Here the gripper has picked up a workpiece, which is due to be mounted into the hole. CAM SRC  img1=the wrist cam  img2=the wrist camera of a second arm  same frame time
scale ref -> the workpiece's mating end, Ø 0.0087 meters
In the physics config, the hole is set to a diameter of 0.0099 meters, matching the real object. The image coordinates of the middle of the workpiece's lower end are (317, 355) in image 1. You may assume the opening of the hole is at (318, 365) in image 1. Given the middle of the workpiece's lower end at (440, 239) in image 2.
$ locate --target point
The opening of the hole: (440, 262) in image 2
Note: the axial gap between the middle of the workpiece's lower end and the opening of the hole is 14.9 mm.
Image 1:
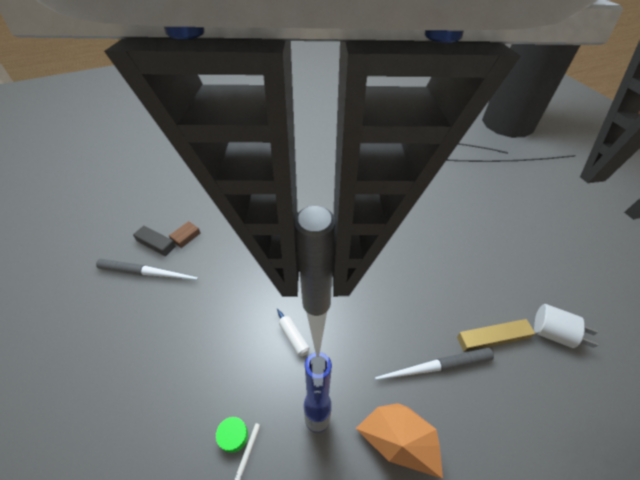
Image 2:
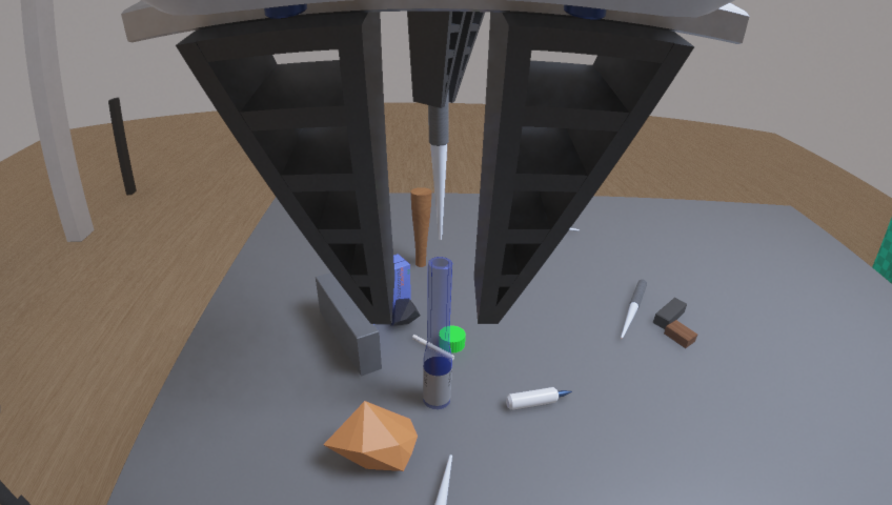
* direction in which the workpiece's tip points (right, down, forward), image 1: [-0.01, 0.59, 0.80]
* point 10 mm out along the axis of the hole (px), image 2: (440, 247)
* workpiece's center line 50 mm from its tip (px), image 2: (438, 153)
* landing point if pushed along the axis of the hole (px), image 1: (317, 366)
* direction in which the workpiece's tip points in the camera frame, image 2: [0.01, 0.89, 0.46]
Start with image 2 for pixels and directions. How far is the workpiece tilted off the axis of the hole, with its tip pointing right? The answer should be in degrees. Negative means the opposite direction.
2
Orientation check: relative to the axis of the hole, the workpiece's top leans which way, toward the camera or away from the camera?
away
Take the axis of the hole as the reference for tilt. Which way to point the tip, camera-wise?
Away from the camera.
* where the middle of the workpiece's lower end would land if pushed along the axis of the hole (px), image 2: (439, 262)
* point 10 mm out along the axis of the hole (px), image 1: (318, 357)
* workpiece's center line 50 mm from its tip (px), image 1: (316, 309)
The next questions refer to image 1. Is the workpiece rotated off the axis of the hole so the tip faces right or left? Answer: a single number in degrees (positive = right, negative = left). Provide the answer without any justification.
1
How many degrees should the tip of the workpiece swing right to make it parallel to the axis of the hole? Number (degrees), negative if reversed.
-1
